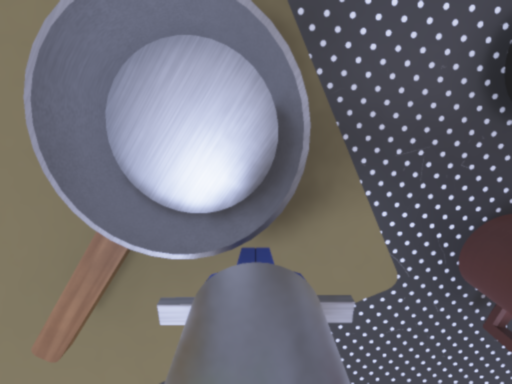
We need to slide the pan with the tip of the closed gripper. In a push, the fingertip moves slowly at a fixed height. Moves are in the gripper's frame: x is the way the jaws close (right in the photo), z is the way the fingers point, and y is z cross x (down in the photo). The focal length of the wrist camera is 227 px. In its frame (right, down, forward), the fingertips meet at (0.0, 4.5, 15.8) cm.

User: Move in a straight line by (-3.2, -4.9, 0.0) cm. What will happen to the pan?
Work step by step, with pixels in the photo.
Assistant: The push goes from (255, 257) to (204, 189).
In the photo, it goes mostly up.
The center of mass is at (181, 144). Projected to the push's height, it's at (168, 148).
The push's line passes through the center of mass.
Pushing up, through the center of mass, slides it with almost no turn.
Answer: It slides along with almost no turn.
